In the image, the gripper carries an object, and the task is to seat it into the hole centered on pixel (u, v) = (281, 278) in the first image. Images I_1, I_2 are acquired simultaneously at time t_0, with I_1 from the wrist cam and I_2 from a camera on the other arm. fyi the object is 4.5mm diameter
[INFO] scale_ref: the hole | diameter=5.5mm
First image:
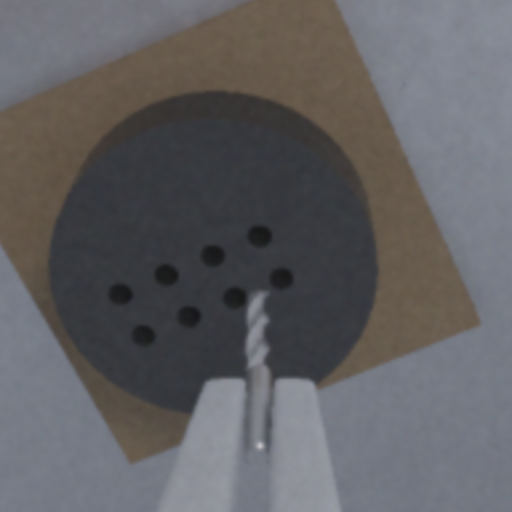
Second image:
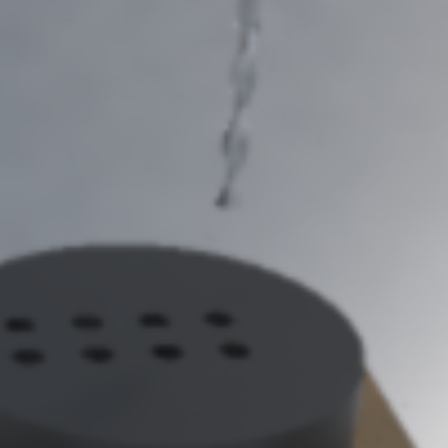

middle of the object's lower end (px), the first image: (258, 295)
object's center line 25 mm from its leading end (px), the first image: (258, 357)
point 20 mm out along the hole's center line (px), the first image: (280, 323)
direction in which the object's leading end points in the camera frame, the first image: [-0.05, -0.30, 0.95]
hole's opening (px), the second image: (234, 350)
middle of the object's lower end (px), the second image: (228, 206)
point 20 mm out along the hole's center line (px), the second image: (245, 239)
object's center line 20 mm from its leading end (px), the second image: (240, 90)
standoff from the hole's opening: 22 mm
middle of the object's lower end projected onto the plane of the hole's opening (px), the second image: (218, 326)
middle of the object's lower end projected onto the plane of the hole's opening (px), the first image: (261, 247)
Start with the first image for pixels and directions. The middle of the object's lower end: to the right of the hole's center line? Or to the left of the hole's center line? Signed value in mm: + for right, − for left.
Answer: -5
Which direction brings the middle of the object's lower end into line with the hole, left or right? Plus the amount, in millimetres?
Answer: 5 mm right
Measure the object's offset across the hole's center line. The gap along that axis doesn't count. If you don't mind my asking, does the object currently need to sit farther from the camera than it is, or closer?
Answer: farther
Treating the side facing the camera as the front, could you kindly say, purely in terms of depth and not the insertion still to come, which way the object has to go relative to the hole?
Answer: Toward the back
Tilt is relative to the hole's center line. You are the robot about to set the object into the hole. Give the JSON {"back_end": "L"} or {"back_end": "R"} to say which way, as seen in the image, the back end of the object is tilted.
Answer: {"back_end": "R"}
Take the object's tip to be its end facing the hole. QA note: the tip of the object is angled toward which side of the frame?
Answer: Left
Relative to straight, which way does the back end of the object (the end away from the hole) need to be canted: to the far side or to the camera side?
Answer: Far side
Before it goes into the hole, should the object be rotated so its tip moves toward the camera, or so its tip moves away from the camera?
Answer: It should be rotated so its tip moves toward the camera.
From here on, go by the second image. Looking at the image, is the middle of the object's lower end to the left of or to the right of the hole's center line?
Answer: left
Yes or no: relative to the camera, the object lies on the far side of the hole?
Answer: Yes
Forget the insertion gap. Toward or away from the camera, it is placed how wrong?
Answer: Too far away from the camera
